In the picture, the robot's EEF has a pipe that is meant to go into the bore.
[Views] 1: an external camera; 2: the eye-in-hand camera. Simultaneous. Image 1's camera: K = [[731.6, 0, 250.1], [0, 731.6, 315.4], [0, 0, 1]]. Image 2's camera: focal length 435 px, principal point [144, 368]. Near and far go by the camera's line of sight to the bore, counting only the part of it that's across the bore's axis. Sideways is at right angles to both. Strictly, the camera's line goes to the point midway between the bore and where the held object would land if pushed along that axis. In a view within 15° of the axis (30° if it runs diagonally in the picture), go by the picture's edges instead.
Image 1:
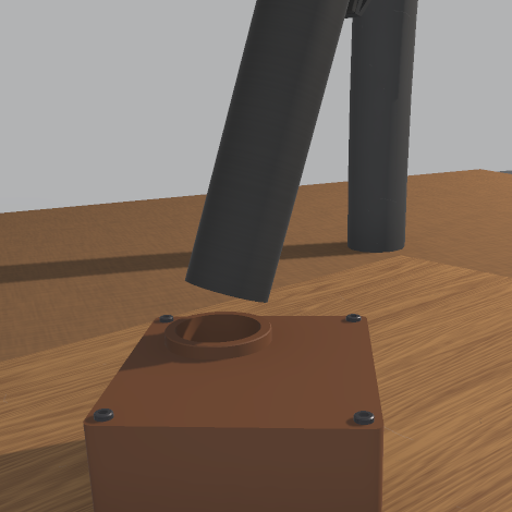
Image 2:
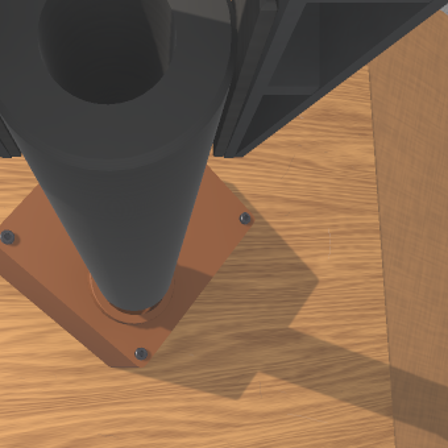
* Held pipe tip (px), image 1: [226, 290]
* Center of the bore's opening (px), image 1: [218, 327]
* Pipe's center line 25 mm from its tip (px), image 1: [243, 226]
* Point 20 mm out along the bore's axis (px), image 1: [215, 276]
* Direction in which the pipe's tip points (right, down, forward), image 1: [-0.26, 0.96, 0.12]
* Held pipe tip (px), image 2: [134, 272]
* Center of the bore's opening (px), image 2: [133, 279]
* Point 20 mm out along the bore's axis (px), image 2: [149, 269]
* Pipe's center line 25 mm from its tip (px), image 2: [132, 257]
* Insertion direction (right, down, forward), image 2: [-0.35, 0.00, 0.94]
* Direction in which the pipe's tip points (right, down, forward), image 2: [0.00, 0.00, 1.00]
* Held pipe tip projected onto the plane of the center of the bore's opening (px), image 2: [124, 278]
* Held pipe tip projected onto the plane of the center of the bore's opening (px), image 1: [228, 324]
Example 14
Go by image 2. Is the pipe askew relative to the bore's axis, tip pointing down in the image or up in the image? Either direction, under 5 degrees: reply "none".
Down
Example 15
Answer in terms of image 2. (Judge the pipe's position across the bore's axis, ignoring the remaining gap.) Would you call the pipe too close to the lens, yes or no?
Yes
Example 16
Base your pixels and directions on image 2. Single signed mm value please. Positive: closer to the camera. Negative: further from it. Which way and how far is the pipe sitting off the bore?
4.0
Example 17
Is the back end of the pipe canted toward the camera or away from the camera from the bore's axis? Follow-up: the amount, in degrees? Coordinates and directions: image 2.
17 degrees toward
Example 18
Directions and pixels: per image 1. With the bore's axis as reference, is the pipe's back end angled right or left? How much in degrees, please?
18 degrees right
